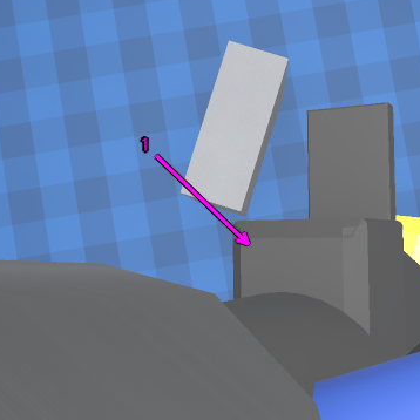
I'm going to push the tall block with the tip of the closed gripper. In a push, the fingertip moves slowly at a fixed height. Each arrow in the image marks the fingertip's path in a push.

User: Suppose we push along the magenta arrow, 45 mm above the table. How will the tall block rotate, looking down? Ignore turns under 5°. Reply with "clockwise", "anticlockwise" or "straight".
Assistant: anticlockwise
